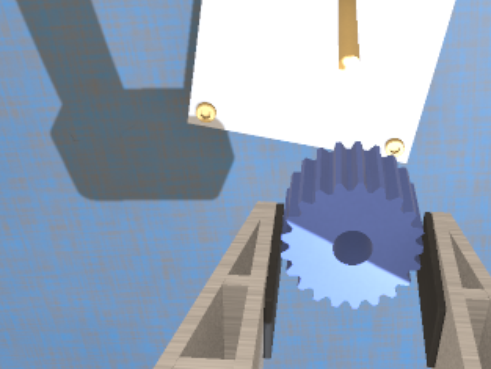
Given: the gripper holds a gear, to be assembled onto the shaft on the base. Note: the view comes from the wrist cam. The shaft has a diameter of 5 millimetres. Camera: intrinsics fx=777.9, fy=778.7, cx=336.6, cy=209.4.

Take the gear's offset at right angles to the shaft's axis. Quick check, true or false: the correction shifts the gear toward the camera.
True
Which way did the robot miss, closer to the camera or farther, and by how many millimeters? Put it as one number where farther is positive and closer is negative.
+6.5 mm
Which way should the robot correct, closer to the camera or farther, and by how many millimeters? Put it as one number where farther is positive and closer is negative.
-6.5 mm
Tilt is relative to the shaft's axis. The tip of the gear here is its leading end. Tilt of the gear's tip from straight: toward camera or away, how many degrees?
Away, 6°
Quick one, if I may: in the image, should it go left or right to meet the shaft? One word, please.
right
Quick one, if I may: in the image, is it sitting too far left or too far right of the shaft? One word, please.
left
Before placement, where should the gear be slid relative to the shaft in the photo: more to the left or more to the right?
It should be slid more to the right.
